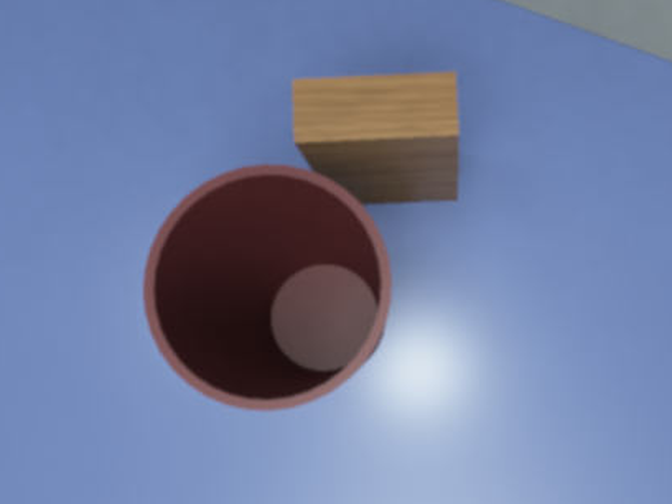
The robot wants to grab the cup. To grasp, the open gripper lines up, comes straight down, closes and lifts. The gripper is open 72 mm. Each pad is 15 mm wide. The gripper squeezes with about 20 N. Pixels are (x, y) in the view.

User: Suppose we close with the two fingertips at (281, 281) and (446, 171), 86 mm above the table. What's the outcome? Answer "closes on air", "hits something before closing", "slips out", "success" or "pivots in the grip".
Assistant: success
